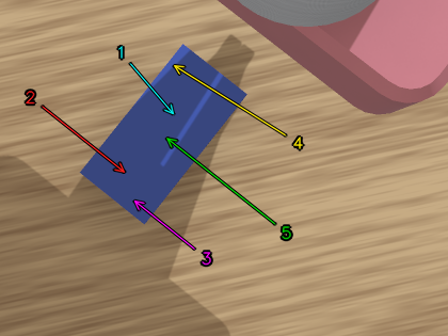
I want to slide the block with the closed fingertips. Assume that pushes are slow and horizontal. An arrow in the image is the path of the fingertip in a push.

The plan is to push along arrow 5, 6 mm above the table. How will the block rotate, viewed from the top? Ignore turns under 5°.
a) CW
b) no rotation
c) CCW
b
